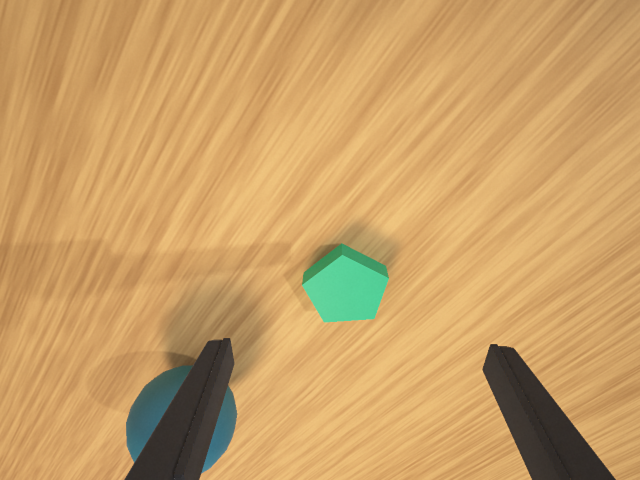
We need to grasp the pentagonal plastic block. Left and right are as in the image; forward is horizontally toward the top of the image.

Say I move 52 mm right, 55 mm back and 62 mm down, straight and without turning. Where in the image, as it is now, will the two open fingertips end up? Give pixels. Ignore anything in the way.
(363, 340) and (515, 343)

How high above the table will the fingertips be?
21 mm

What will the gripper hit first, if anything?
Nothing

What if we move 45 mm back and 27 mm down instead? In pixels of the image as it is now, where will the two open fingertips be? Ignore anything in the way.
(258, 377) and (441, 381)

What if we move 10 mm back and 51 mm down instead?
(261, 284) and (439, 288)

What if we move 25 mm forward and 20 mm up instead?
(202, 336) and (537, 343)
